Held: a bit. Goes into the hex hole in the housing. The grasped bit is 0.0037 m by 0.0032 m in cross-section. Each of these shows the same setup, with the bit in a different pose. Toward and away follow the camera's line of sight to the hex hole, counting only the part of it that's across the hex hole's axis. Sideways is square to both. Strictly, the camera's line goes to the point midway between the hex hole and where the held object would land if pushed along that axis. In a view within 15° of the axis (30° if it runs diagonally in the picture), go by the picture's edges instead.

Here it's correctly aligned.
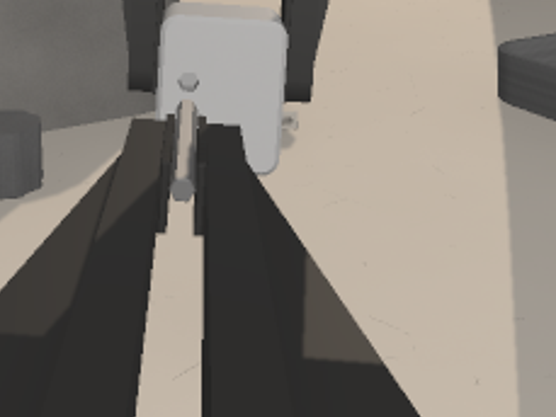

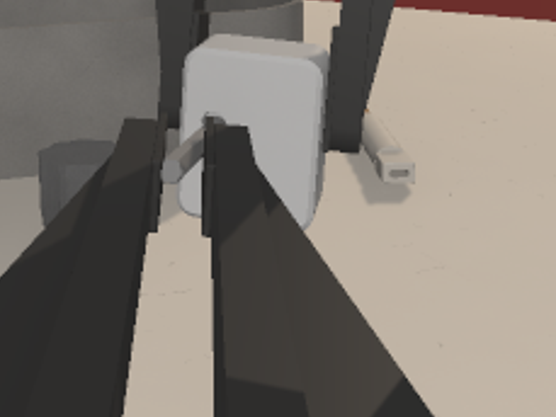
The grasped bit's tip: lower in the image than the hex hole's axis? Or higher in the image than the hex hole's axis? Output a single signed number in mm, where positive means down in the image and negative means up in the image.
0
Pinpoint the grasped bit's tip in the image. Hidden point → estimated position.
[217, 125]
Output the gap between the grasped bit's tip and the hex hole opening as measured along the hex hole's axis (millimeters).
2

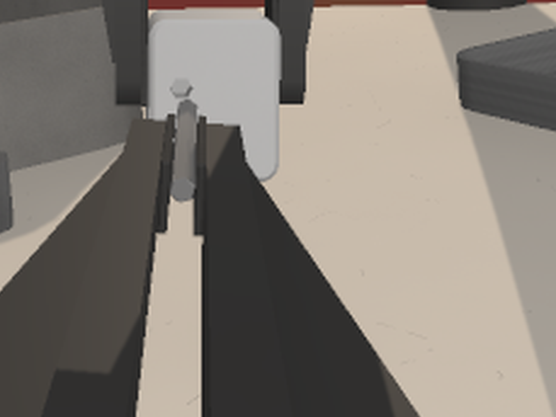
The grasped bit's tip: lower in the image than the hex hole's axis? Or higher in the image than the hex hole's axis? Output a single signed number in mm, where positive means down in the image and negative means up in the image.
1
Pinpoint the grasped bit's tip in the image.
[187, 108]
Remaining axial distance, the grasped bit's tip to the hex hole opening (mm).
Hard to tell when looking along the axis: about 1 to 20 mm. A look from the side would settle it.

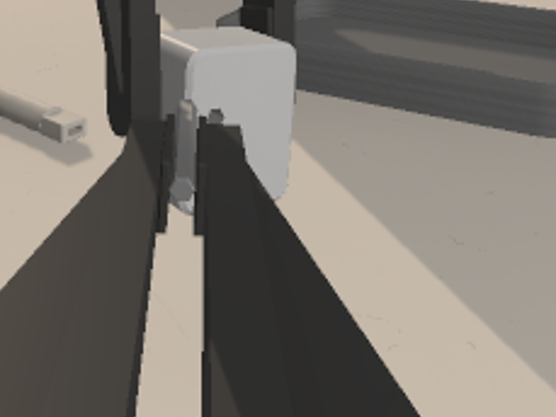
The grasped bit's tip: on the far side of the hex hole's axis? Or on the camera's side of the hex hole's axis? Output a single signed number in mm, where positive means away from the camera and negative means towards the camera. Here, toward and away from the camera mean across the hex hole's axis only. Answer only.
-7
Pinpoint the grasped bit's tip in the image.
[186, 108]
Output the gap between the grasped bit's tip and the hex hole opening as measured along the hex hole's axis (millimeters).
1

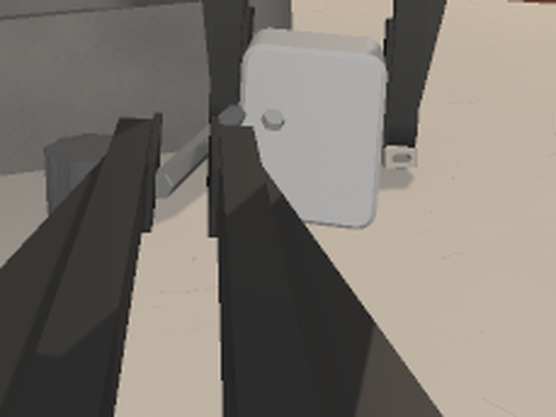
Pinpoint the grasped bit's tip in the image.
[236, 114]
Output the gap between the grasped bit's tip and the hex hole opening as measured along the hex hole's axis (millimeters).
0

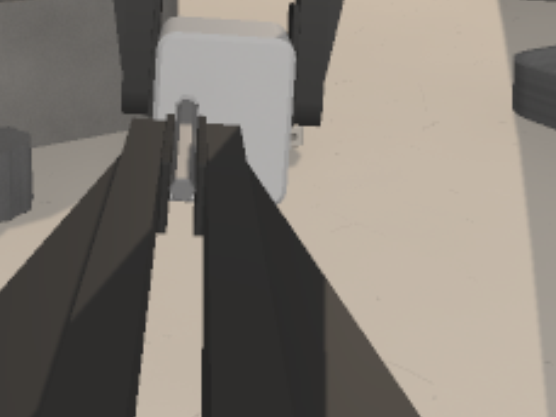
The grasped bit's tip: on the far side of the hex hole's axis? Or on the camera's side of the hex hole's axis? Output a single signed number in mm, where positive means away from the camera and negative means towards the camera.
0
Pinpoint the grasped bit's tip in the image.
[187, 108]
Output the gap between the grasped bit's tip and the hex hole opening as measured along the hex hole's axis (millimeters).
2

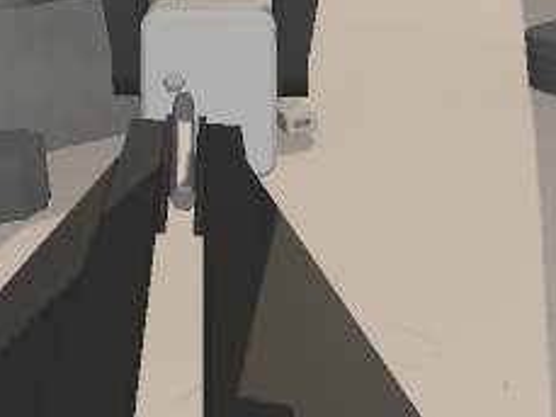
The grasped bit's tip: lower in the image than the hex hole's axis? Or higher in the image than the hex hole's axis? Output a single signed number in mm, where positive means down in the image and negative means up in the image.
2
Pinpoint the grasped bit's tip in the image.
[183, 100]
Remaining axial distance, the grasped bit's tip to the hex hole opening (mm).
Hard to tell when looking along the axis: about 0 to 16 mm. A look from the side would settle it.

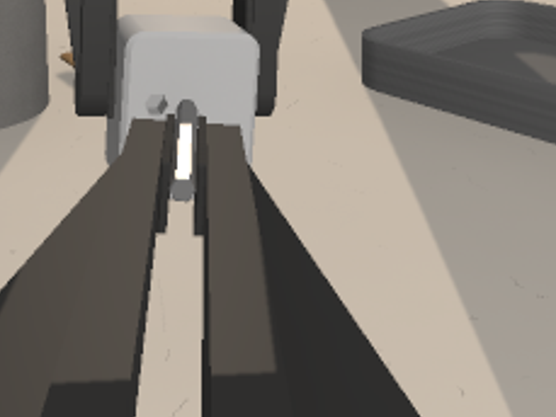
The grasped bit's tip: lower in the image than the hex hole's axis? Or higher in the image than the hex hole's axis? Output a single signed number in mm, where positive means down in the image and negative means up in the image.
0
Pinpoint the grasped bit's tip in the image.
[187, 108]
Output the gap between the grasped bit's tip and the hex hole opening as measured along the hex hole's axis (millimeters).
2
